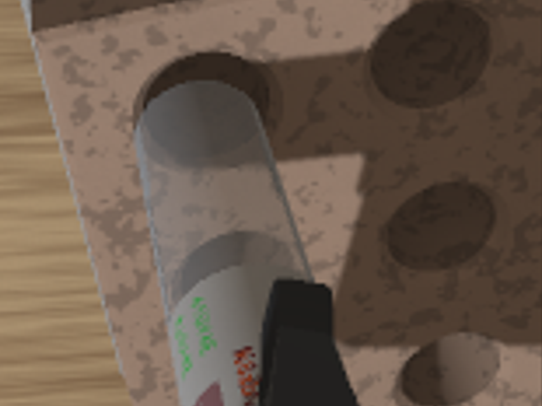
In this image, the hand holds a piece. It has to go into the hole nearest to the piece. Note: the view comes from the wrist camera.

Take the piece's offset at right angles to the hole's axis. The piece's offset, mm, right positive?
-2.5 mm
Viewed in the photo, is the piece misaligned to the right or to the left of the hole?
Left
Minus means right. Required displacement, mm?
-2.5 mm
